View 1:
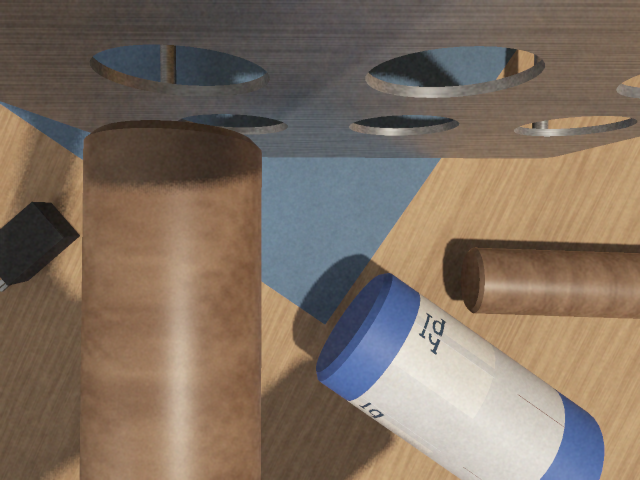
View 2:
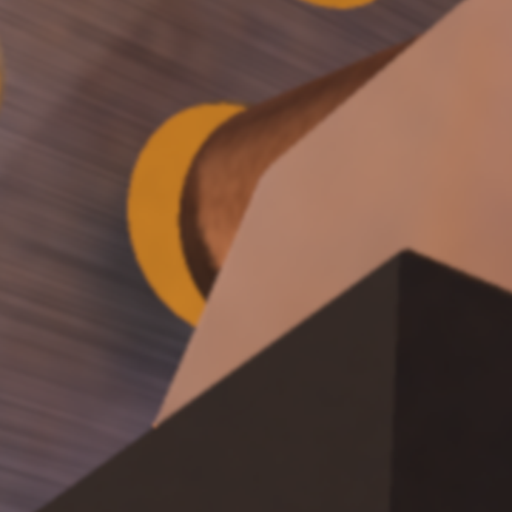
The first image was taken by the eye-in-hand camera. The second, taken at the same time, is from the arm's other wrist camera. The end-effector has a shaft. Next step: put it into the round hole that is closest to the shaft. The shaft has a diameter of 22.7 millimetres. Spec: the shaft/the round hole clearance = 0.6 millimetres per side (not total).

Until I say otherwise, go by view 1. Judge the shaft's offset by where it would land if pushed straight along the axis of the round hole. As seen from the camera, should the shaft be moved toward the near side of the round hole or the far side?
far
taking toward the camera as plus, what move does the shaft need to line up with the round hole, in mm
-2.7 mm
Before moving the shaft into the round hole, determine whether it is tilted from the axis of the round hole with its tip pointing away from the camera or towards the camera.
away
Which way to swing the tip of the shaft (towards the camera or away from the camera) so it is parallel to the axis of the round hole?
towards
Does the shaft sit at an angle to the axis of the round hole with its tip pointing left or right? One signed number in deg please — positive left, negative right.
-1
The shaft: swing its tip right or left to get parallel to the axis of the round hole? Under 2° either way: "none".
none
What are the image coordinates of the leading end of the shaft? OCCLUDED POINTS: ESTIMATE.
[177, 141]
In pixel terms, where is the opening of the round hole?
[184, 75]
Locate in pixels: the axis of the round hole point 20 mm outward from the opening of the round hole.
[186, 218]
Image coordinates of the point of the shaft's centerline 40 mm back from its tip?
[175, 439]
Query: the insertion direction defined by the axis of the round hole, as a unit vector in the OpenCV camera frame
[0.01, -1.00, -0.06]
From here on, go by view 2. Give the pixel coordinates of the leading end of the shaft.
[286, 224]
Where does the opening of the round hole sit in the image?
[241, 216]
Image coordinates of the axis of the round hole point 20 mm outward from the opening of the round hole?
[352, 168]
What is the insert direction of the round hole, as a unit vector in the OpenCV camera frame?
[-0.60, 0.31, 0.73]
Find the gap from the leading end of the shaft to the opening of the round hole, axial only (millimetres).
9.5 mm
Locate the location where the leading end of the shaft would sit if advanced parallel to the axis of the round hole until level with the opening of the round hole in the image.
[236, 244]
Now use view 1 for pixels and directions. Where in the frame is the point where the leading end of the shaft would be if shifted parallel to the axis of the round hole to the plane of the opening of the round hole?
[176, 68]
